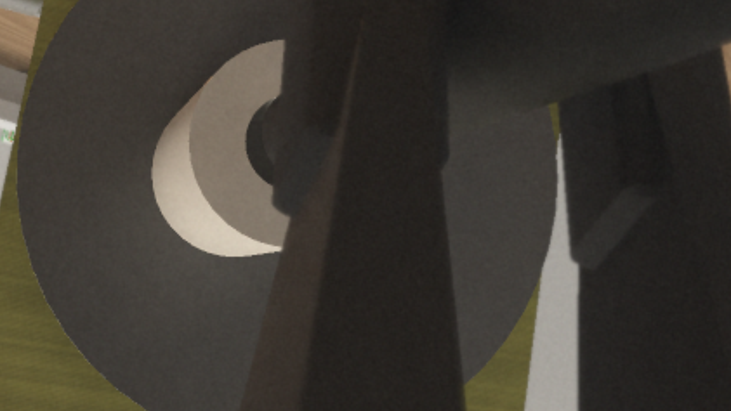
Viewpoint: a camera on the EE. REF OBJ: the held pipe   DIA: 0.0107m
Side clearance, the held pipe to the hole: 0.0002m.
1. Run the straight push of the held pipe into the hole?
Yes. It's lined up and straight, so guide it straight in.
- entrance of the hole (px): (293,142)
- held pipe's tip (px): (311,132)
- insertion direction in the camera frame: [-0.28, 0.18, 0.94]

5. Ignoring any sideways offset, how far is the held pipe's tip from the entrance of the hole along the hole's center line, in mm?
Can't tell exactly from nearly end-on: probably 0 to 14 mm. A look from the side would settle it.
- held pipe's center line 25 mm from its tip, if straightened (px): (369,101)
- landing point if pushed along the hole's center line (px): (293,141)
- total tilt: 0°
